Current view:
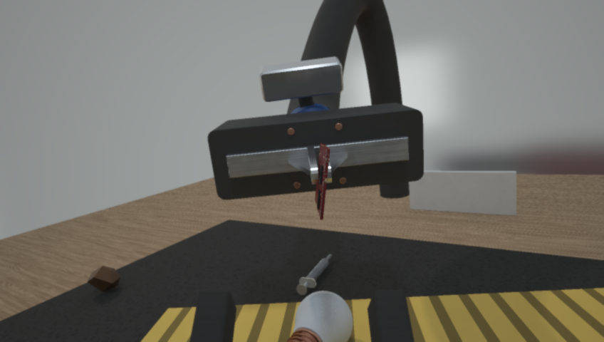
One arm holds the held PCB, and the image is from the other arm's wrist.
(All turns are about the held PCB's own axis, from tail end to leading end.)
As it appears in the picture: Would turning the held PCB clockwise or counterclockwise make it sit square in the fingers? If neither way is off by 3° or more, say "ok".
counterclockwise
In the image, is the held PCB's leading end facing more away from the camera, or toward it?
toward
